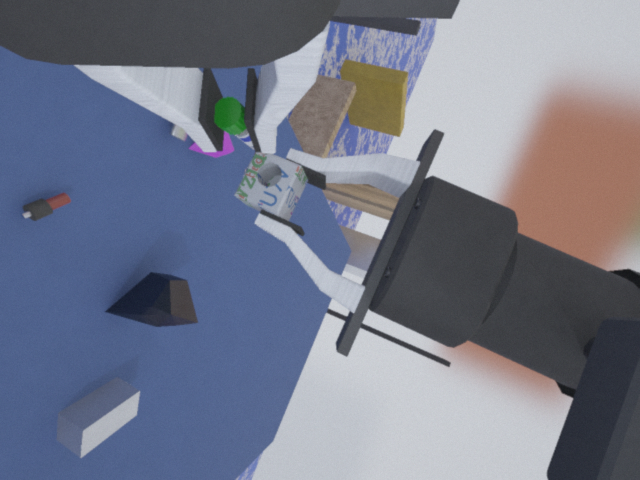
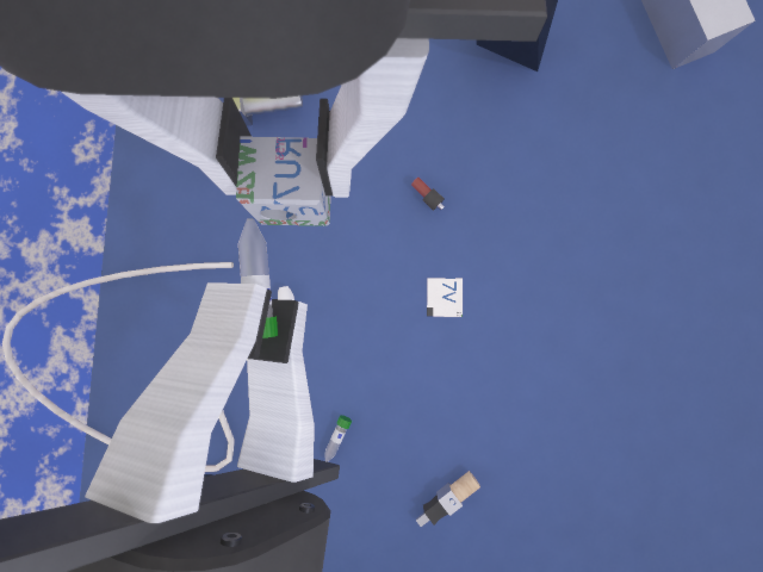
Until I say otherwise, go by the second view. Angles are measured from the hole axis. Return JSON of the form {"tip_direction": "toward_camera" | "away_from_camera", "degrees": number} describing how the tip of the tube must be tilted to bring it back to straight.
{"tip_direction": "away_from_camera", "degrees": 4}

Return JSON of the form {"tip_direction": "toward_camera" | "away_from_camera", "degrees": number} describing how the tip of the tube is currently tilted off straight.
{"tip_direction": "toward_camera", "degrees": 4}

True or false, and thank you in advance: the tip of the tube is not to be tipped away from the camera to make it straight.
False

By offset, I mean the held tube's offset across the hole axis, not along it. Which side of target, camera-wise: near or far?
Far.

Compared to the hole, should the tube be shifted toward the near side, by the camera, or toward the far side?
Toward the near side, 7 mm.

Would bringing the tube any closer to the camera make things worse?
No

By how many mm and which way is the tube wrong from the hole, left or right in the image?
9 mm left

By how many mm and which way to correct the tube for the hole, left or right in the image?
9 mm right

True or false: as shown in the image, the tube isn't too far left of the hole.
False

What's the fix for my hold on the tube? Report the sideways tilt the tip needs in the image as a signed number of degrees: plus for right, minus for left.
8°

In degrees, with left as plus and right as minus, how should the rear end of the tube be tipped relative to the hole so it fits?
+8°
